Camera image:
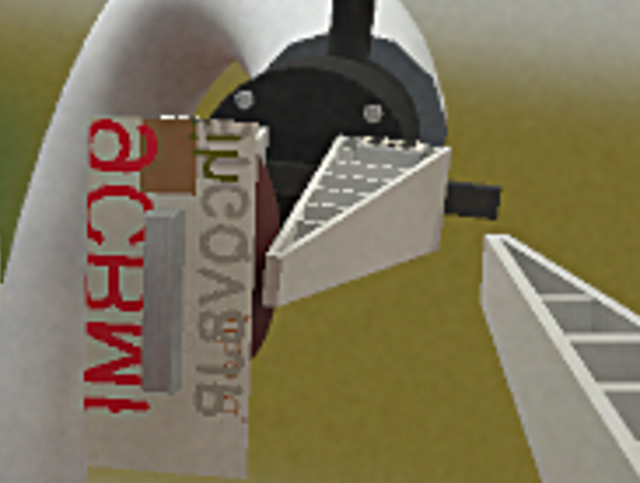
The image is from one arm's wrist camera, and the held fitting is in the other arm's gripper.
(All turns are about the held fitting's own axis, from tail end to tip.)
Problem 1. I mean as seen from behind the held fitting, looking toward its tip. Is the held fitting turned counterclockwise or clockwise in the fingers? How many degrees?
clockwise, 4.1°
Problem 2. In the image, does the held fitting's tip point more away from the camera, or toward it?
toward
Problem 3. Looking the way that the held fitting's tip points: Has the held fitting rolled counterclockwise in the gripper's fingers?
no
